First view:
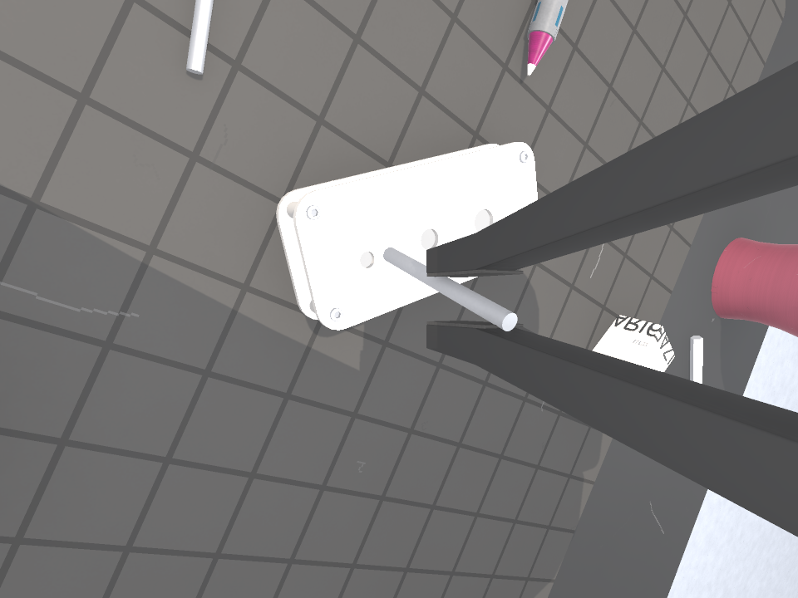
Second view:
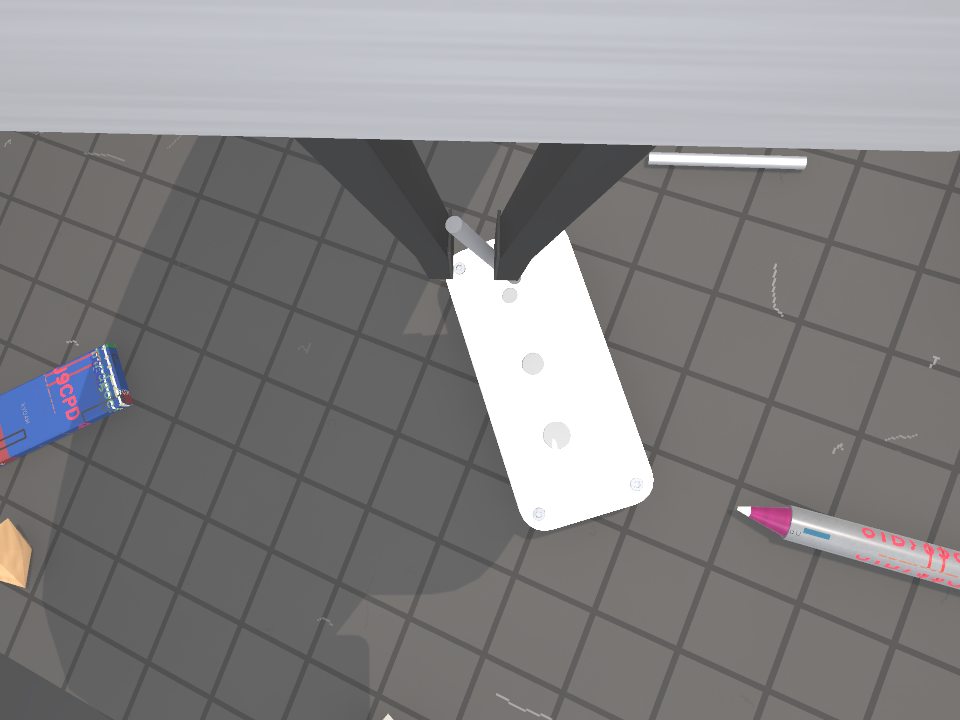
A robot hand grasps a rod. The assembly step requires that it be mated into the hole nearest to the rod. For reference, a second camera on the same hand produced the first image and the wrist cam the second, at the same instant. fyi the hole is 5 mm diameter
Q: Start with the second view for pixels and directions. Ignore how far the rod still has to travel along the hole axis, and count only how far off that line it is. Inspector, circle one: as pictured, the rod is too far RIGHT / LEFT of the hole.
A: Right

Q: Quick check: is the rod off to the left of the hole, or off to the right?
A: It's off to the right.

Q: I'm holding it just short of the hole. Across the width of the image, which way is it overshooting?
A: To the right.

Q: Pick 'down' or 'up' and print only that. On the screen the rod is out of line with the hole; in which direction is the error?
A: up

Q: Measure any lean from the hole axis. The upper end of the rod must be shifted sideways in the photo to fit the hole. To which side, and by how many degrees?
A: Right, 9°
